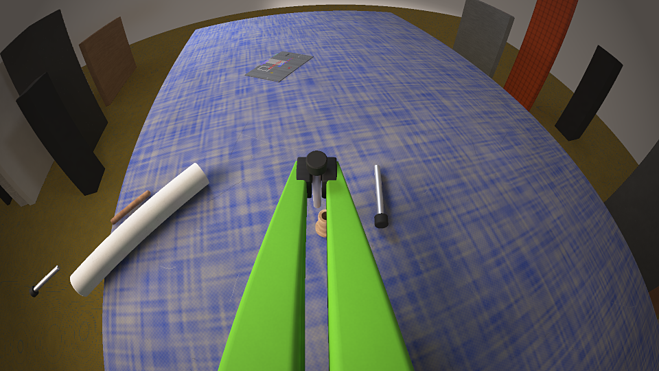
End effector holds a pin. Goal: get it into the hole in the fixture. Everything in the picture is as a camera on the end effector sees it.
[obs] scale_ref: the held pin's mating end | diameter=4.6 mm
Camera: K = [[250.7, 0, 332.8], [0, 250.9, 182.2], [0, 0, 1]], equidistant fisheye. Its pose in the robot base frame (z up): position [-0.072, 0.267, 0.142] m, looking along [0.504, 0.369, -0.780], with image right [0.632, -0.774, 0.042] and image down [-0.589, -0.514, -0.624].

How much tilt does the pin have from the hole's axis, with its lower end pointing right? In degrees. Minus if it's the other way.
-0.4
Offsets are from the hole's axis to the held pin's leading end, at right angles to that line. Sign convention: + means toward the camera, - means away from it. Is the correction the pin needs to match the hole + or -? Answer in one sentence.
The correction is +.
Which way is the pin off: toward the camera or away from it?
Away from the camera, 6 mm.
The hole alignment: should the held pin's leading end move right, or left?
right
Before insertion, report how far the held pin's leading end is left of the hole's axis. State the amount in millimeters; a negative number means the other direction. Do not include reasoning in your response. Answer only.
5
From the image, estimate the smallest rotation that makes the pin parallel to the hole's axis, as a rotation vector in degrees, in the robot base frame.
[-8, 9, 0]
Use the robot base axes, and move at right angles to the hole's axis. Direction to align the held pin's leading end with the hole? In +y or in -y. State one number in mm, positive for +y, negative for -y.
-8
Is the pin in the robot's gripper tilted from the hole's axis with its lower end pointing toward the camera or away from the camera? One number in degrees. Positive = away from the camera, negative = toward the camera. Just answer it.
11.8
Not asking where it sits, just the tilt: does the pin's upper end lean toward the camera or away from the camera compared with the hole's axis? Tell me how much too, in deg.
11.8° toward
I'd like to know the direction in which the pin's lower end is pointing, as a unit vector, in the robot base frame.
[0.15, 0.14, -0.98]
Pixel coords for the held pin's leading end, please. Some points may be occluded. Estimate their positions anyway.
(317, 205)
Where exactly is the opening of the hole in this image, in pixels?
(326, 215)
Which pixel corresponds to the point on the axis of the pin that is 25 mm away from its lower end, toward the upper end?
(317, 186)
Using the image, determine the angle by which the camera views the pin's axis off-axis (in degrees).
21.6
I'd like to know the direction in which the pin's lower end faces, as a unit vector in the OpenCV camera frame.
[-0.05, 0.45, 0.89]
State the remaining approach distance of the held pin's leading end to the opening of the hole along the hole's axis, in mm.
3 mm
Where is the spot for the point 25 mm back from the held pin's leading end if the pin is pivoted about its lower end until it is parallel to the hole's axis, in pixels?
(316, 178)
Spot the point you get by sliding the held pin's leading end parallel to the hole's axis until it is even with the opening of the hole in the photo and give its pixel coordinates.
(317, 207)
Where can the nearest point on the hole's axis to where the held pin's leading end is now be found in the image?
(326, 213)
